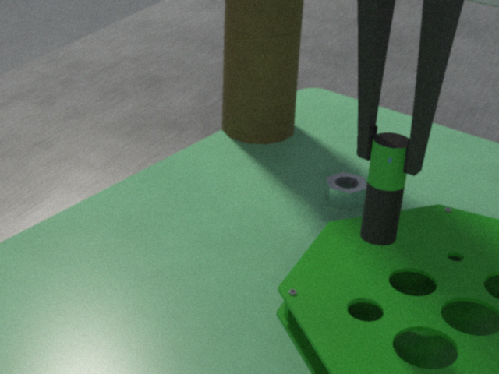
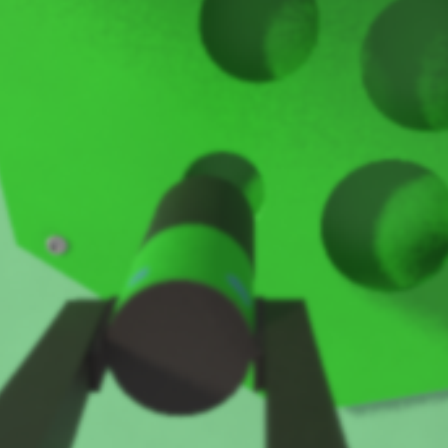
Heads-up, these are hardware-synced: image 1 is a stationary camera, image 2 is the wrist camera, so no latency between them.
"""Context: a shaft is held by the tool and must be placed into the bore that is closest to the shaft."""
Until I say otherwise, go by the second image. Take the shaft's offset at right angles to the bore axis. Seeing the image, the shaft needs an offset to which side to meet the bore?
The right
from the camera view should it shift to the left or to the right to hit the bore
to the right
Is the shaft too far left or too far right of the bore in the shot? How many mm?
Left, 2.6 mm
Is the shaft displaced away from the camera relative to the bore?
No
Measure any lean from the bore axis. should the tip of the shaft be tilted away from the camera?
no
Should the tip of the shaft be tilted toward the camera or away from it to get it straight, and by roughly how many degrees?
Toward the camera, 2°
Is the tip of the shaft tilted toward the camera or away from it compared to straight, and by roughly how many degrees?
Away from the camera, 2°
